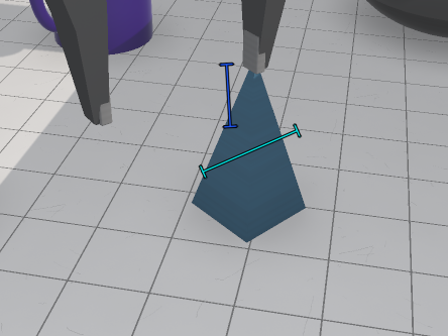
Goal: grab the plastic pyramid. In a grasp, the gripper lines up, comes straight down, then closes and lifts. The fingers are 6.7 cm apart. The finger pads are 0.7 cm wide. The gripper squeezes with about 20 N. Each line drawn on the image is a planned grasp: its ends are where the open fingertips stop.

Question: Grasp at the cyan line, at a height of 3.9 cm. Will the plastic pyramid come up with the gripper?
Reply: Yes.
